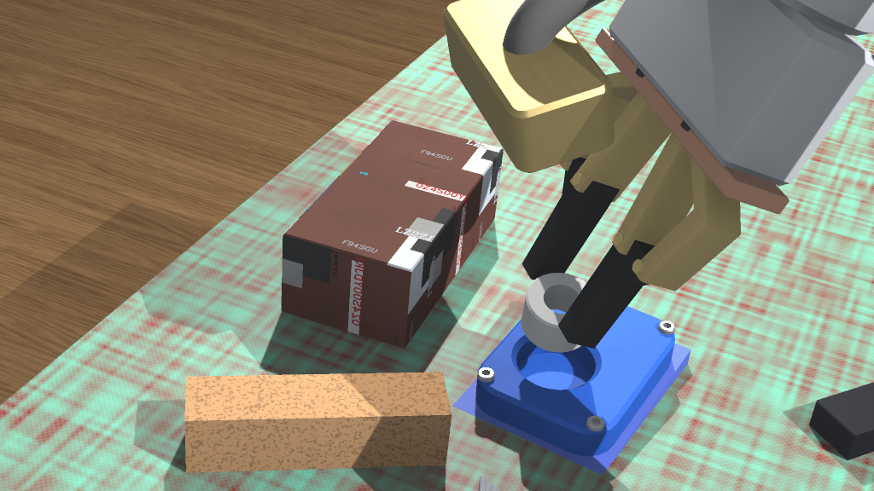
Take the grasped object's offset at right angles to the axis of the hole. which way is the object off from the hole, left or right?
left
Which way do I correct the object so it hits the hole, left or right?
right
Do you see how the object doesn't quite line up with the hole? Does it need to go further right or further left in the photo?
It needs to go further right.
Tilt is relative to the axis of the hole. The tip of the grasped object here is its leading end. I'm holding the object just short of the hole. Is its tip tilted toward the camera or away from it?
Away from the camera.
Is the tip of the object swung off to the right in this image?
No.
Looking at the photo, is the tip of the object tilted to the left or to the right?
To the left.
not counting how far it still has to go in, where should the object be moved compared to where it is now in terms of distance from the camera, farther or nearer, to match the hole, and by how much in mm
nearer, 2.0 mm
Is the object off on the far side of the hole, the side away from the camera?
Yes
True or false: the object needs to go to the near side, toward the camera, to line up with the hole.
True
